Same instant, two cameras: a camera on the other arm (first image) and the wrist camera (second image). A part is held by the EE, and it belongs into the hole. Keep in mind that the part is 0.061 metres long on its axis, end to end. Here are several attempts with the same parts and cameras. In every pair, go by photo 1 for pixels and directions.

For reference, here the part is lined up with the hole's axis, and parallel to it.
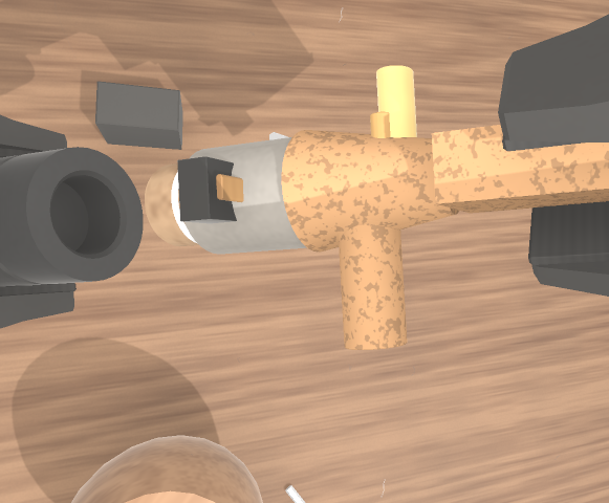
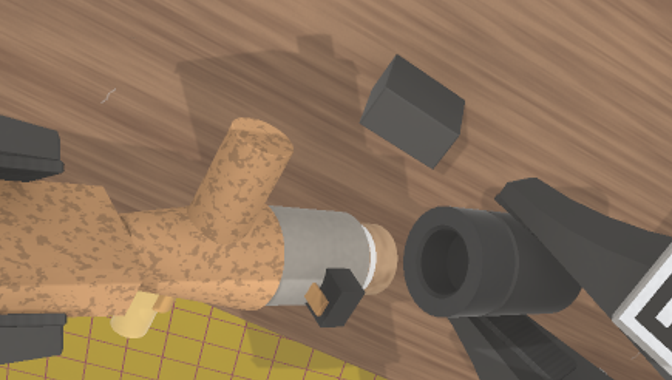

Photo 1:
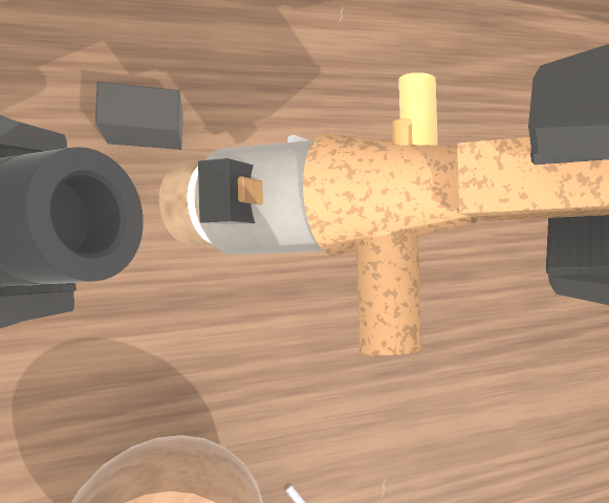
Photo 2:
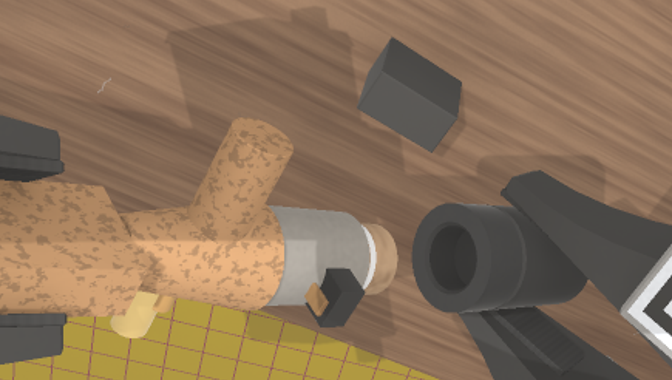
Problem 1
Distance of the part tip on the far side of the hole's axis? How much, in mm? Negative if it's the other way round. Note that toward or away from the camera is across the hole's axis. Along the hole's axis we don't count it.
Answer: 0

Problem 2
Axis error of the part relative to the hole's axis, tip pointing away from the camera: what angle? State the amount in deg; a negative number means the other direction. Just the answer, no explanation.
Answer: -1

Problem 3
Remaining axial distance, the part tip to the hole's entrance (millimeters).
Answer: 13 mm

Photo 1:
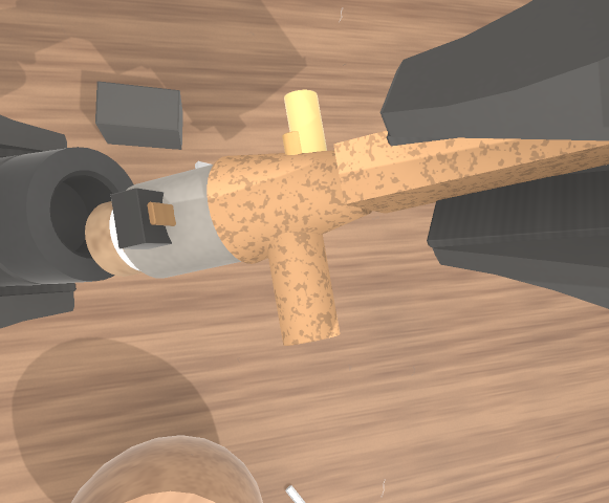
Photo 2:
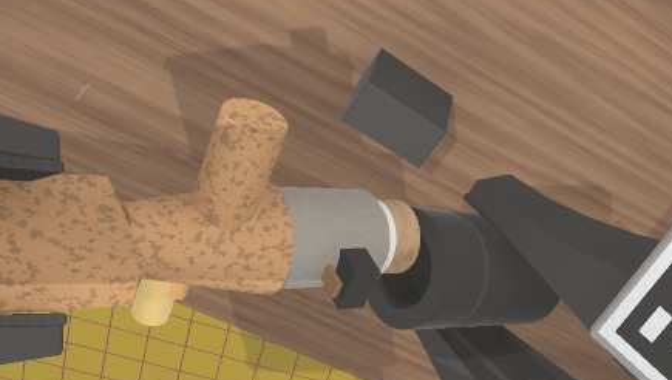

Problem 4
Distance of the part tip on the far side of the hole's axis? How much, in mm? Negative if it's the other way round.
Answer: 2

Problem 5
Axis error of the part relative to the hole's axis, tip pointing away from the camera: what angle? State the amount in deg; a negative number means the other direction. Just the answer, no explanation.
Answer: -4

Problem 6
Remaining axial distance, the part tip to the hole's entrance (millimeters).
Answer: 1 mm
